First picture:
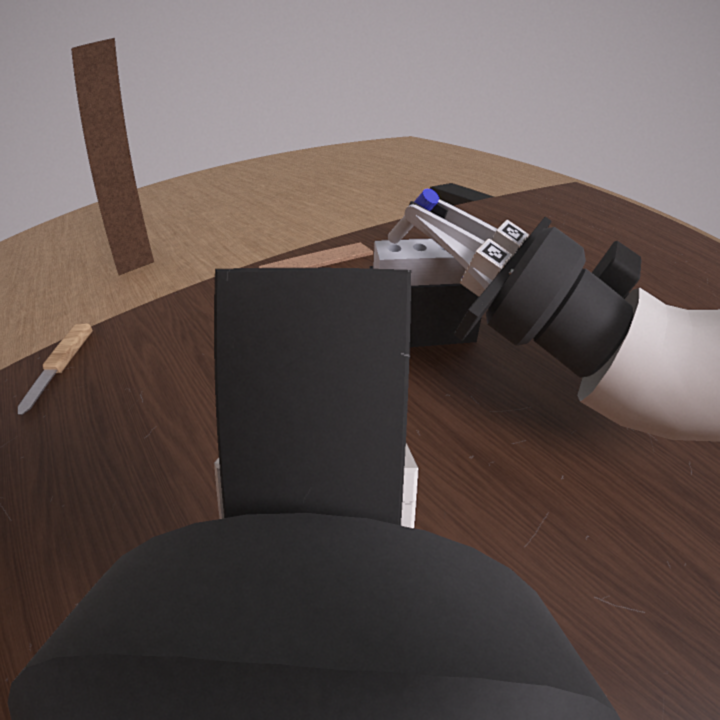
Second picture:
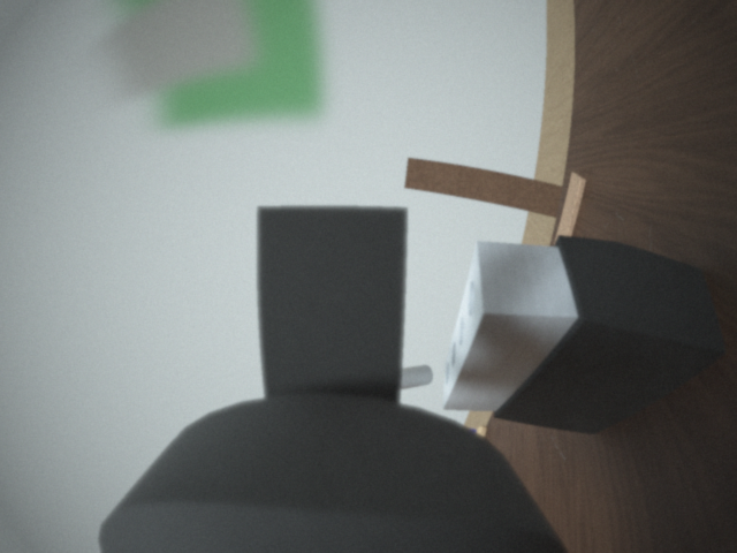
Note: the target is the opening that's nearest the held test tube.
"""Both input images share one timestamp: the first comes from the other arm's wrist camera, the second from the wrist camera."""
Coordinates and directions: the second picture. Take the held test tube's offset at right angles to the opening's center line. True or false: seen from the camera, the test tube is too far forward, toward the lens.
False

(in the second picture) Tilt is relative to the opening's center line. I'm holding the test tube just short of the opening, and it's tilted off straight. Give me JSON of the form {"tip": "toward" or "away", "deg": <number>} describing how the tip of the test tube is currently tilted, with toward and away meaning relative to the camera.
{"tip": "away", "deg": 28}

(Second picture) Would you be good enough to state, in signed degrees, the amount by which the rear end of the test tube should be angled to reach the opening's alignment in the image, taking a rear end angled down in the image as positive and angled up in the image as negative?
-12°

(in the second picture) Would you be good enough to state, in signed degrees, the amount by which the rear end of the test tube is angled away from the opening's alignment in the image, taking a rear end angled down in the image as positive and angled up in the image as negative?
+12°

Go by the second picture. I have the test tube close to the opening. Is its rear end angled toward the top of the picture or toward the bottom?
Bottom

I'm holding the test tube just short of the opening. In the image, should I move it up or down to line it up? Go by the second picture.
up
